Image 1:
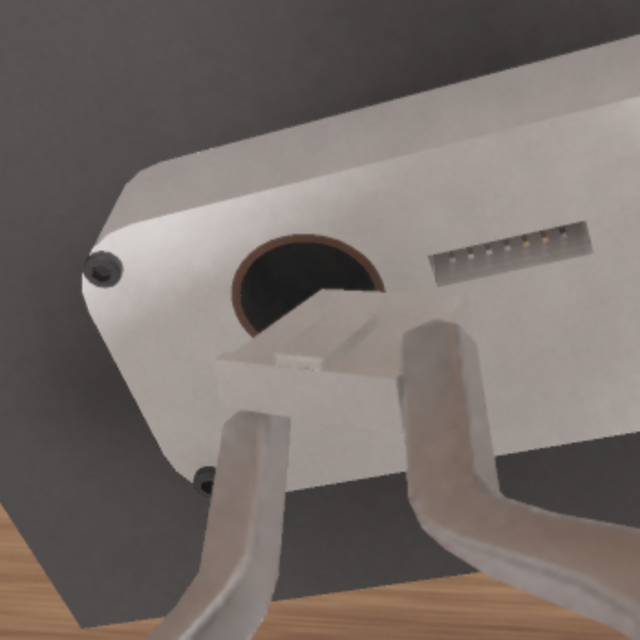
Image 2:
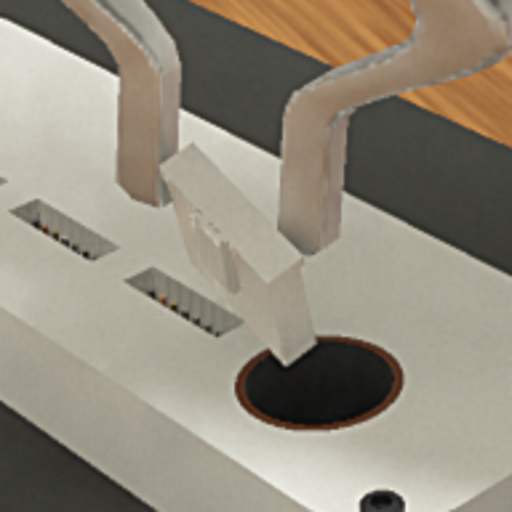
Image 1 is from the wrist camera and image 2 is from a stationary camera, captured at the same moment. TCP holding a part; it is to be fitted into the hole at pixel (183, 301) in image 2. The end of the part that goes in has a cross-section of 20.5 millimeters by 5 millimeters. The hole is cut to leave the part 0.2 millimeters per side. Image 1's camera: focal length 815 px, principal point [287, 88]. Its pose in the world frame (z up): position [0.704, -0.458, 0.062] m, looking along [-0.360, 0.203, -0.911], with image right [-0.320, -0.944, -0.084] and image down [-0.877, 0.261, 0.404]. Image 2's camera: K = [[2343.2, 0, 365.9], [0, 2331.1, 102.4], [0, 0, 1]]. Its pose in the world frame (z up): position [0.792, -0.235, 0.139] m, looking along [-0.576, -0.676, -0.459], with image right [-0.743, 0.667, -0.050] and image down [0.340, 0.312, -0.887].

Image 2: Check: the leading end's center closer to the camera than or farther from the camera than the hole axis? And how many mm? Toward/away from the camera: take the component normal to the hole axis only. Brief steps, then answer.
Image 2: leading end at [252, 303], hole at [183, 301]
Image 1: leading end at [394, 310], hole at [509, 254]
Let g be the gap along the axis, d the offset away from image 2's camera, and s the offset to the right in image 2
s ≈ 9.0 mm
In image 2 it looks -1.2 mm out along the axis: 0.85 g + 0.53 d - 0.01 s = -1.2
In image 1 it looks -15.8 mm across the axis (right is positive): 0.81 d - 0.59 s = -15.8
Solving: g = 6.8 mm, d = -13.0 mm
=> closer, 13.0 mm

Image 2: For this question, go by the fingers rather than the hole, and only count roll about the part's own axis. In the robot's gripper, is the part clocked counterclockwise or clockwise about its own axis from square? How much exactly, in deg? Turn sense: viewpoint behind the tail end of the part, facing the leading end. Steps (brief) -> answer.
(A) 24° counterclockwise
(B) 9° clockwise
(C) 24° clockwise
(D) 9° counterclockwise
Across its leading end, its midline runs from [237, 314] to [267, 292]
Square in the fingers, that would run from [243, 318] to [261, 287]
So it's rolled about 24° clockwise
=> C

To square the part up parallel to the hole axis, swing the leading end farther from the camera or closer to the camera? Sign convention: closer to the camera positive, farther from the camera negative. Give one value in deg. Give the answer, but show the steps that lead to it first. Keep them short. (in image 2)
If it were straight, the part would be seen about 58° from end-on
It's seen about 29° from end-on
Its tail end leans 58 - 29 = 29° closer to the camera, so its leading end points farther from the camera
=> +29

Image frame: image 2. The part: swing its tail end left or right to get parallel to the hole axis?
right

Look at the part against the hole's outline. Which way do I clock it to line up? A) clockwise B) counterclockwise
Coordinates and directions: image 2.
B

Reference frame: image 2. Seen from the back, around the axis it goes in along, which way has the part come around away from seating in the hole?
Clockwise

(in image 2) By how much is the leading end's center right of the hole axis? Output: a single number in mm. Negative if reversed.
+9.0

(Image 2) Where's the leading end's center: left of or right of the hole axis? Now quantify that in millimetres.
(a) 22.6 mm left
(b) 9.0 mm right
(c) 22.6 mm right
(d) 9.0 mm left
b
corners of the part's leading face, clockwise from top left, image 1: [323, 288], [469, 295], [474, 335], [328, 324]
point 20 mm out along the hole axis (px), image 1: [539, 361]
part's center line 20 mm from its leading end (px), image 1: [320, 377]
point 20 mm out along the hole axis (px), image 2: [170, 173]
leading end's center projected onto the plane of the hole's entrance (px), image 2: [256, 346]
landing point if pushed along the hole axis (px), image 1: [393, 278]
